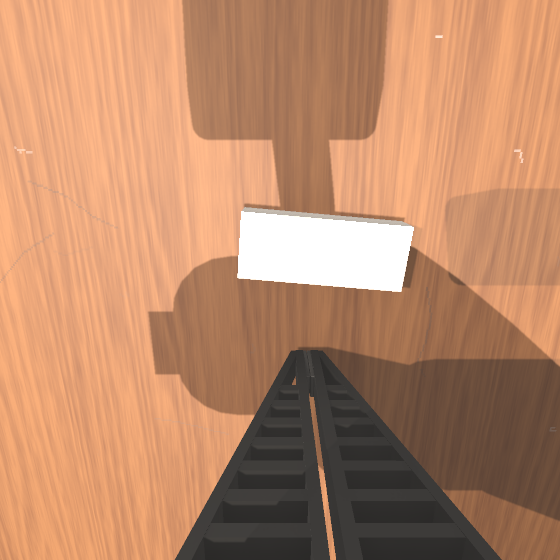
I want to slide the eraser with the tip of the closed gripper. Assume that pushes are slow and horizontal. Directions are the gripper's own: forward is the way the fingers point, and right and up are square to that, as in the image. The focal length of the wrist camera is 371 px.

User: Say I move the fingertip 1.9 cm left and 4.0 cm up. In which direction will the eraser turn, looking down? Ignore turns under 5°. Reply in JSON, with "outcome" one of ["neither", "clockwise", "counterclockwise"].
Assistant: {"outcome": "clockwise"}
